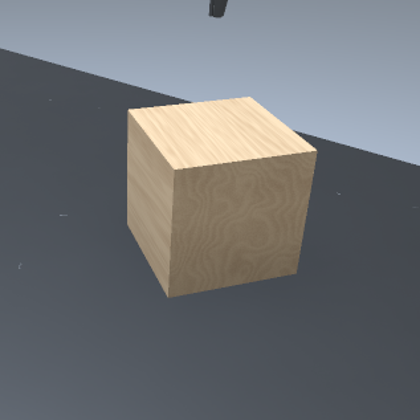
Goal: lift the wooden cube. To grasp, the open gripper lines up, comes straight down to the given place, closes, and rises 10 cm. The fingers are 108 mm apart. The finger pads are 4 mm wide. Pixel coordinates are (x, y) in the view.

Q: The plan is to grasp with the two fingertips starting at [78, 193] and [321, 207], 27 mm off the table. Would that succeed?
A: Yes
